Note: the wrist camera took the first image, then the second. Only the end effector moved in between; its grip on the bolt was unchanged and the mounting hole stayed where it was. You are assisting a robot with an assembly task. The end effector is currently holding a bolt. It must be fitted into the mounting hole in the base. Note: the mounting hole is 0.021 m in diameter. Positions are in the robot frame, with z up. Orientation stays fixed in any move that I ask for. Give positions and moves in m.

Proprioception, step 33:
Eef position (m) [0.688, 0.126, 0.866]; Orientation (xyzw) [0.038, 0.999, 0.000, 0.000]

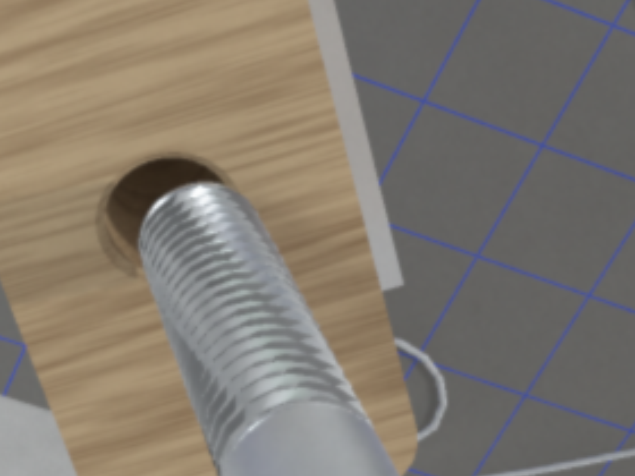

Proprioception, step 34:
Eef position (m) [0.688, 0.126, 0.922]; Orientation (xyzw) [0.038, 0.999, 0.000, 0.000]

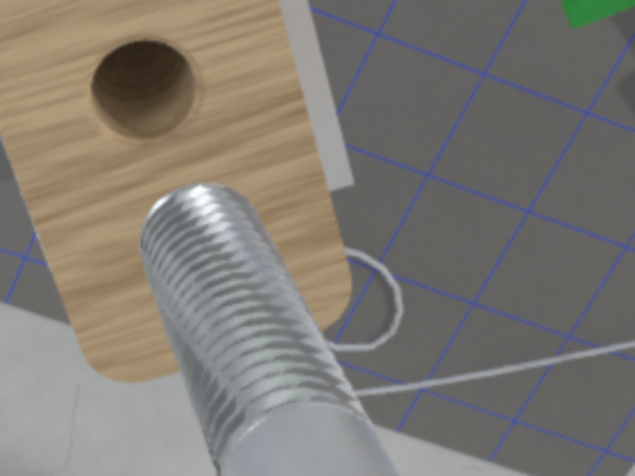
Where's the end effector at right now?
[0.688, 0.126, 0.922]

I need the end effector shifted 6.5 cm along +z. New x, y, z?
[0.688, 0.126, 0.987]
